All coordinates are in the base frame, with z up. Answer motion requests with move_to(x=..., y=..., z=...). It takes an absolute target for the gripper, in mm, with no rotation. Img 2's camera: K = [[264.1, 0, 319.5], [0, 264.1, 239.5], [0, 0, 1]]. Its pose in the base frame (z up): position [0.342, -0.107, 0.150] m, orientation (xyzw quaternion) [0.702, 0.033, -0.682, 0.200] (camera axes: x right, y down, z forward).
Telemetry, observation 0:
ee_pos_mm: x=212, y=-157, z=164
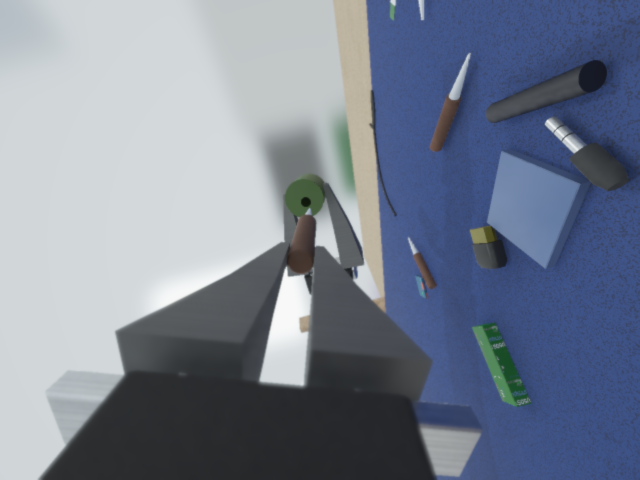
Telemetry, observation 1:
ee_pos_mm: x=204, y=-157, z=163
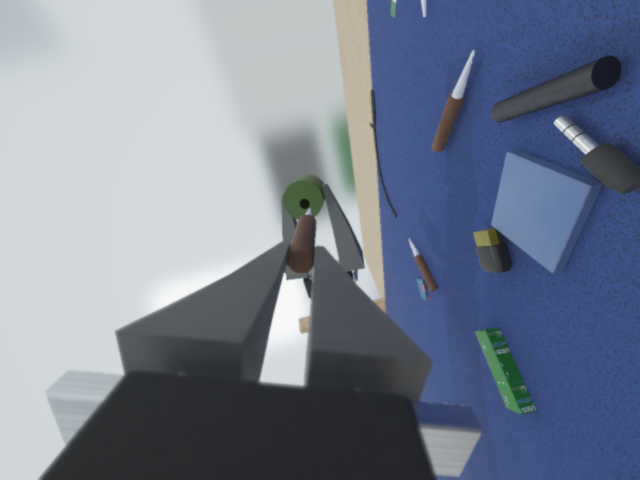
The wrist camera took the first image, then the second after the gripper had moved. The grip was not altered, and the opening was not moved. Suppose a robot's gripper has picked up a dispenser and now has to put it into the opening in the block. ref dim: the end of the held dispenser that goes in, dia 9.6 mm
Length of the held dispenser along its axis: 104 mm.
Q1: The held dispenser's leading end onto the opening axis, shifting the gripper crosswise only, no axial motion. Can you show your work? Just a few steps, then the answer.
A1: Now at x=204, y=-157, z=163
Move by x=-1, y=2, z=7
x: 204 - 1 = 203
y: -157 + 2 = -155
z: 163 + 7 = 170
So: move_to(x=203, y=-155, z=170)
